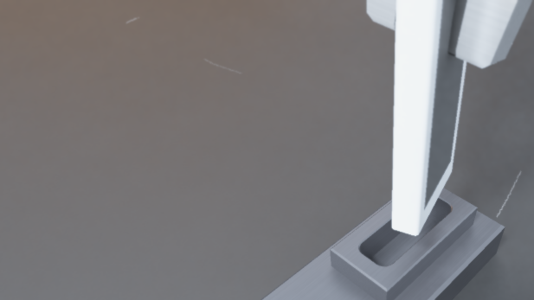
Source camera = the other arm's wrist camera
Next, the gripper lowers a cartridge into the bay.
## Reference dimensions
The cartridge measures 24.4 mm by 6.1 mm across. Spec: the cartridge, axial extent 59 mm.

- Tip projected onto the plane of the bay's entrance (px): [418, 232]
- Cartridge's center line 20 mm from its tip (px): [430, 121]
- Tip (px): [423, 197]
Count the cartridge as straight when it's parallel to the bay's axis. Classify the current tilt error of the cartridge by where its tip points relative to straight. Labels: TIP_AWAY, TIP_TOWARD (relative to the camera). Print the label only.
TIP_TOWARD
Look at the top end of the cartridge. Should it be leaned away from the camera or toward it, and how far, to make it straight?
Toward the camera, 1.9 degrees
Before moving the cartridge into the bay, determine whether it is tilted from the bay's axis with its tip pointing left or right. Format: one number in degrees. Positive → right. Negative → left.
2.1
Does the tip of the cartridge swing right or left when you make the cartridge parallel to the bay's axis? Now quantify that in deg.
2.1° left
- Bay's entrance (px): [407, 226]
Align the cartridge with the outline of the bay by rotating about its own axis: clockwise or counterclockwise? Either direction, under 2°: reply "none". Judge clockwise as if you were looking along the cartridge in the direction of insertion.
Clockwise
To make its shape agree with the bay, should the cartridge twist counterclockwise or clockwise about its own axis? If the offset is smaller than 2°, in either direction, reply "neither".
Clockwise
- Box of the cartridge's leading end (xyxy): [390, 164, 452, 237]
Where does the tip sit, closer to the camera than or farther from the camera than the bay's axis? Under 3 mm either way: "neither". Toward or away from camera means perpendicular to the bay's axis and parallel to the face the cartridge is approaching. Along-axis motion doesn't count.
neither
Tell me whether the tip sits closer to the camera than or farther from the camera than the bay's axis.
Closer
